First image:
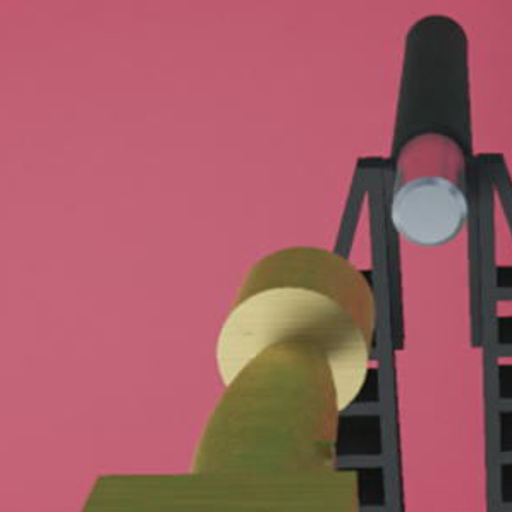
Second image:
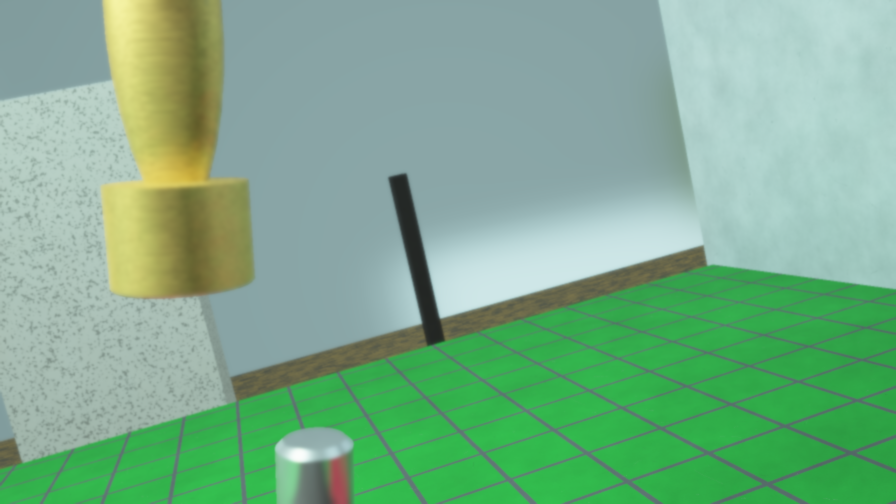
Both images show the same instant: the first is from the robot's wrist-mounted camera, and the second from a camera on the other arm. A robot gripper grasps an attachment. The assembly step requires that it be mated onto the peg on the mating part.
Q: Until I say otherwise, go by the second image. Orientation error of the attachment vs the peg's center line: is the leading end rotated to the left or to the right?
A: Right
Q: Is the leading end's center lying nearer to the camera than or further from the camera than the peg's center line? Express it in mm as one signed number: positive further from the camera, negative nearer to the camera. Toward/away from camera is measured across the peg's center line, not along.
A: 0
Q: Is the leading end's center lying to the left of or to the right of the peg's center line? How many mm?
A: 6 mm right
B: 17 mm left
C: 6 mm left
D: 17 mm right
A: B
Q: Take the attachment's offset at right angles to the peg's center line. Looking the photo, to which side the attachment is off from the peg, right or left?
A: Left
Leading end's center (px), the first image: (306, 310)
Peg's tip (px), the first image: (429, 214)
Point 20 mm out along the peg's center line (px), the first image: (427, 264)
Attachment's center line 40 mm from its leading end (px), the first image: (259, 467)
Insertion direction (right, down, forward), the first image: [0.01, -0.27, 0.96]
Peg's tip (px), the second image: (314, 438)
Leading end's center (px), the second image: (184, 284)
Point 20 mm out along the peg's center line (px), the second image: (311, 304)
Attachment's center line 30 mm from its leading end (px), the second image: (166, 59)
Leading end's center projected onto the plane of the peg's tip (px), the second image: (192, 450)
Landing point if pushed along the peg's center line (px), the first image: (321, 245)
